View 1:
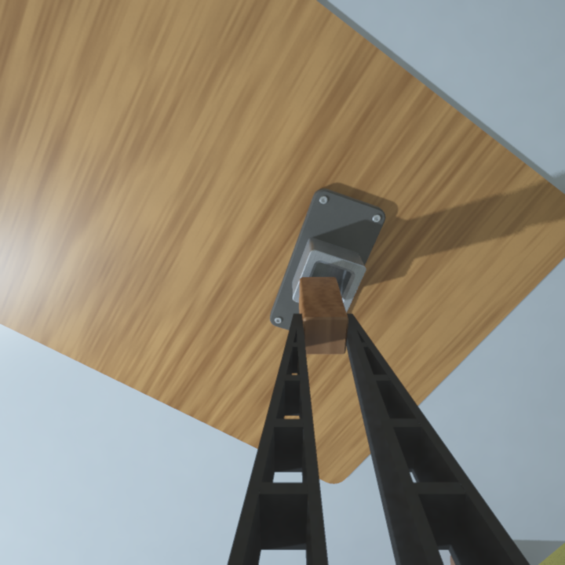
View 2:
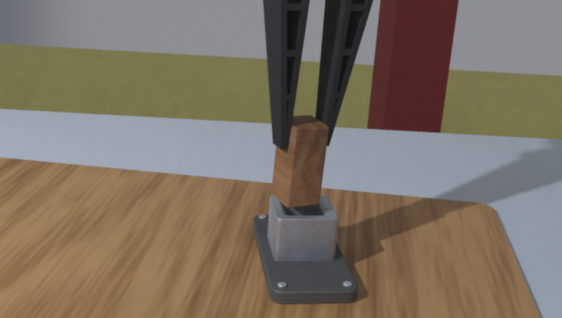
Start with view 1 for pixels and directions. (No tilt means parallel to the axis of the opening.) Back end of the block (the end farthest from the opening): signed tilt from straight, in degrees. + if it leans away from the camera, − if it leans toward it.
3°

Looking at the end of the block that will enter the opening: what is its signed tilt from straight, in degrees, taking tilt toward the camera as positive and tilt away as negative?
3°

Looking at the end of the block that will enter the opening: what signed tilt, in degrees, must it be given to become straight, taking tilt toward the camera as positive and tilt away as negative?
-3°

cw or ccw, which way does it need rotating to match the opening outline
cw

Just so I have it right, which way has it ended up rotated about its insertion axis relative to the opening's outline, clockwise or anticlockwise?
Anticlockwise

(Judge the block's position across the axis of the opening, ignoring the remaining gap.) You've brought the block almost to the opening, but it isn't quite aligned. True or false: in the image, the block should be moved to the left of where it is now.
False

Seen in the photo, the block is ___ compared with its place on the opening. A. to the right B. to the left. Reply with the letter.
B
